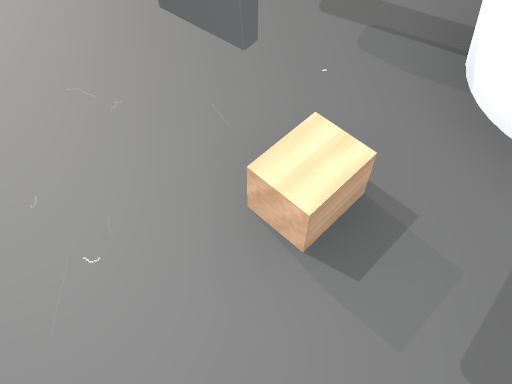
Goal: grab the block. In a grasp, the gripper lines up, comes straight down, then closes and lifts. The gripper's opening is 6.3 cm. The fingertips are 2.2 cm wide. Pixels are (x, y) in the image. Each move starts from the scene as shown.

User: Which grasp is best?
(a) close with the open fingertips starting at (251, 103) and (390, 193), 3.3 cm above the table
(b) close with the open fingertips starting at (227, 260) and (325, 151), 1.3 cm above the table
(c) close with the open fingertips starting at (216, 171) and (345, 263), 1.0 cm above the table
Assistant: (c)
